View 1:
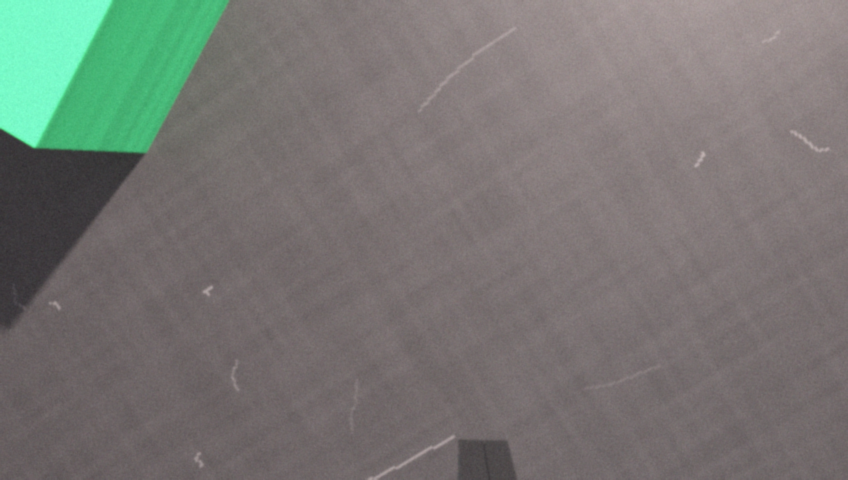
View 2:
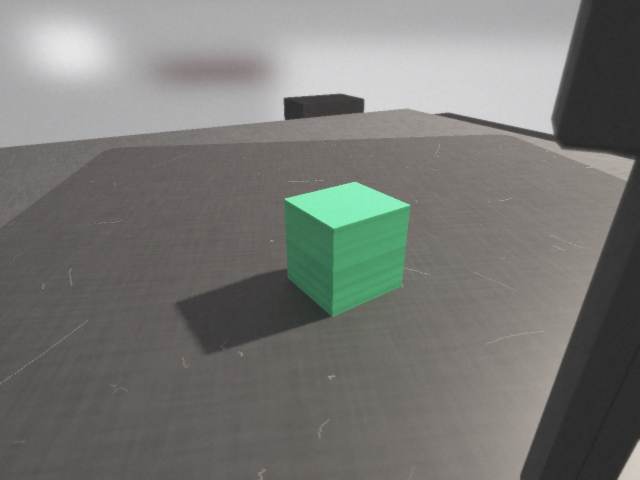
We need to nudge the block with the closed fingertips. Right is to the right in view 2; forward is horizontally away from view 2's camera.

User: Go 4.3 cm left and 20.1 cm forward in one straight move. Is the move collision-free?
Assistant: No
